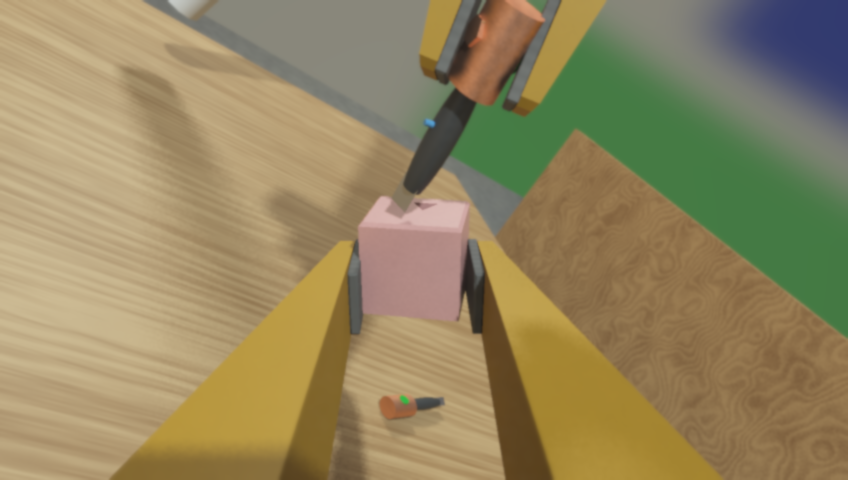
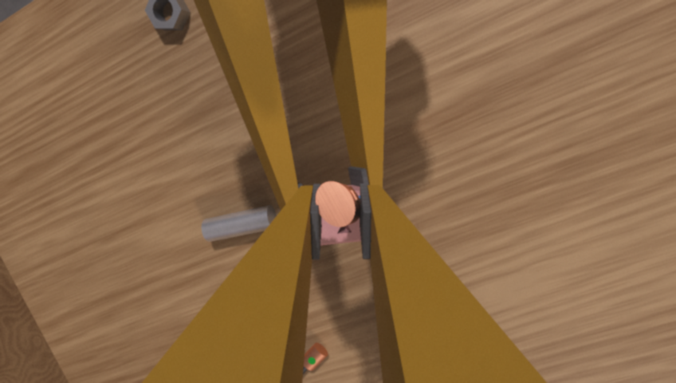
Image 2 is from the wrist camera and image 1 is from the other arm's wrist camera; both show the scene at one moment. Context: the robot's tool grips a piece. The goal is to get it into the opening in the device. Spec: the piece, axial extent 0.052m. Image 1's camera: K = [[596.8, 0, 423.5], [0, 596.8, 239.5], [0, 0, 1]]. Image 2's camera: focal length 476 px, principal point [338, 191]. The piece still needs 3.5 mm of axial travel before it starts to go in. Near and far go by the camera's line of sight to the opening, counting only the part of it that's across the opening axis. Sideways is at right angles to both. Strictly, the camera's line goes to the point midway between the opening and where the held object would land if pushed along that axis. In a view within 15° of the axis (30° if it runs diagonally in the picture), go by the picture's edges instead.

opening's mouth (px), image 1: [424, 205]
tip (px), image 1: [402, 204]
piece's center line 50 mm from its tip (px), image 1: [513, 13]
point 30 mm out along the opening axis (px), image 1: [425, 86]
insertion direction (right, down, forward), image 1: [0.00, 0.92, 0.38]
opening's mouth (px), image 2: [344, 228]
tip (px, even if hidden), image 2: [355, 203]
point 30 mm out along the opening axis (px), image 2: [374, 243]
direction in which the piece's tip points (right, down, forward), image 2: [0.15, 0.02, 0.99]
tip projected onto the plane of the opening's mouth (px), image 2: [352, 202]
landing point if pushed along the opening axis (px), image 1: [402, 218]
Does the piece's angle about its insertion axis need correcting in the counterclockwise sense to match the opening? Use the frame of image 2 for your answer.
No.
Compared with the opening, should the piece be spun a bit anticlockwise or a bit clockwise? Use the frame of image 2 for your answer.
clockwise
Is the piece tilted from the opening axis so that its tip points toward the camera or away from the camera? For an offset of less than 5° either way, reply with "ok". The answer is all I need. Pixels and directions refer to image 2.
away
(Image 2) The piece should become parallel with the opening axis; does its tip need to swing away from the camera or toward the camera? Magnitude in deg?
toward, 30°
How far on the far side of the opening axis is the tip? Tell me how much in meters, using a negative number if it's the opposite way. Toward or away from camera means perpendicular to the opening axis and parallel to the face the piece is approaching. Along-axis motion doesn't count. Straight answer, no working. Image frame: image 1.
-0.010
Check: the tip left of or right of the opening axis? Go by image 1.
left
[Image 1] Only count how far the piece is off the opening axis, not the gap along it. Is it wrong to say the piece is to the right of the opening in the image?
Yes
